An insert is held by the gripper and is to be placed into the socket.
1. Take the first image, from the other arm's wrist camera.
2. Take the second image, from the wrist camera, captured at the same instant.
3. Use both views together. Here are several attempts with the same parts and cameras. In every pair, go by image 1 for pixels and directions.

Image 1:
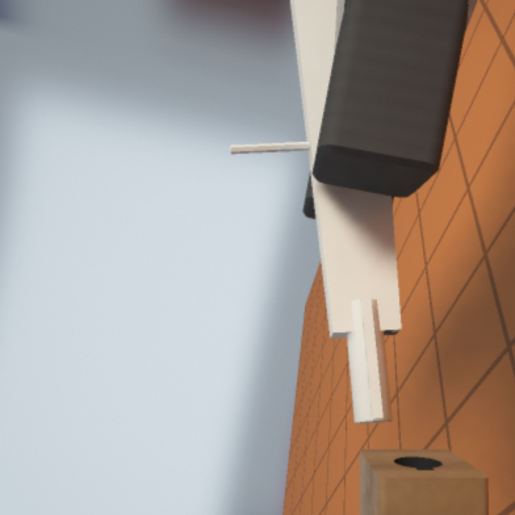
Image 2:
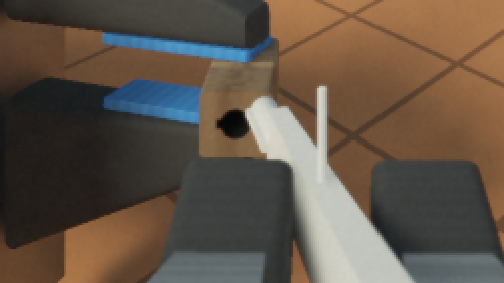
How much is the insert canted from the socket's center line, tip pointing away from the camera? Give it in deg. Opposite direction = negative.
-13
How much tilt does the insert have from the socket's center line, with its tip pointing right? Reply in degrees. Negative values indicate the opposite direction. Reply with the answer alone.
6
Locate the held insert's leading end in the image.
[373, 421]
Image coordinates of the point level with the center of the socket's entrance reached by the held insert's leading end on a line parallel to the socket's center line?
[373, 451]

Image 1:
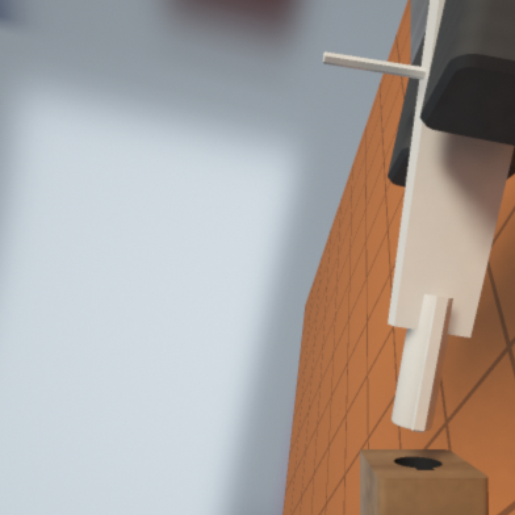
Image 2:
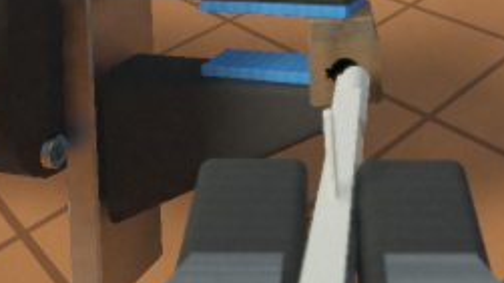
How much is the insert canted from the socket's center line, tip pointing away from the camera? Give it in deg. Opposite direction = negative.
4
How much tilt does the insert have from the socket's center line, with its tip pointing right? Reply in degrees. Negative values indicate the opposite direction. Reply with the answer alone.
-10
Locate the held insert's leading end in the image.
[411, 424]
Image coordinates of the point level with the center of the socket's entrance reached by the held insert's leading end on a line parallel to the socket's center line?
[411, 458]

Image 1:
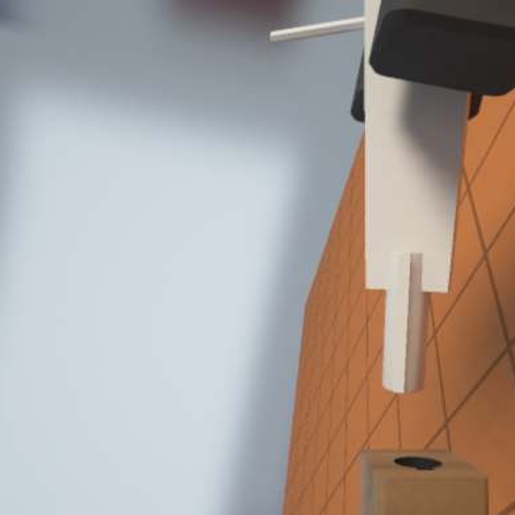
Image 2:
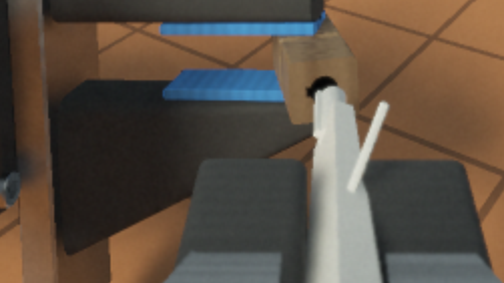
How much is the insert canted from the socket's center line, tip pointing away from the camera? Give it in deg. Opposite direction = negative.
10
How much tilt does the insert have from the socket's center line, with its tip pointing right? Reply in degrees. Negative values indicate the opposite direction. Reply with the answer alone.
-3
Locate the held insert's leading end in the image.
[403, 387]
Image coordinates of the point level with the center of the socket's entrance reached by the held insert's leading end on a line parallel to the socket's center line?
[403, 462]

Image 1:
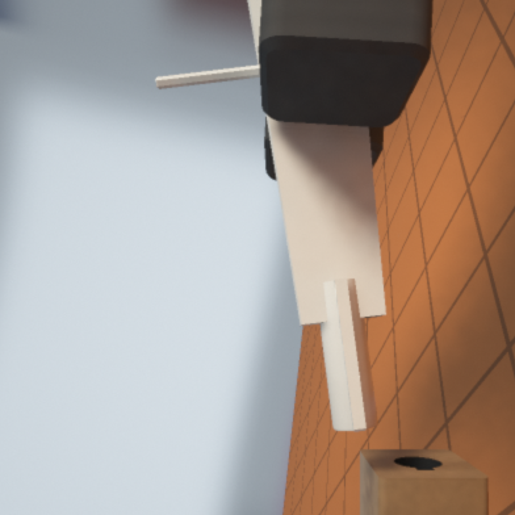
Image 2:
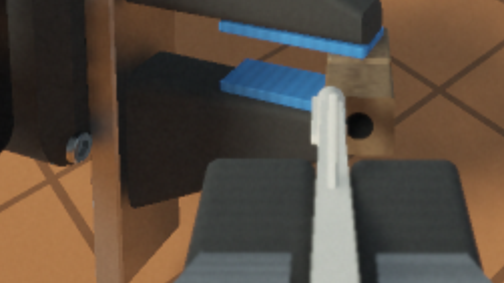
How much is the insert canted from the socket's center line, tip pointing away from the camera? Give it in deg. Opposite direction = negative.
-1
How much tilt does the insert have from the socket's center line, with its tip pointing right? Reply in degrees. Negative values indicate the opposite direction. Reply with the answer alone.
7
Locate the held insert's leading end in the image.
[355, 426]
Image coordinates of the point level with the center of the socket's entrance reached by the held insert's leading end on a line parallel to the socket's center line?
[355, 474]
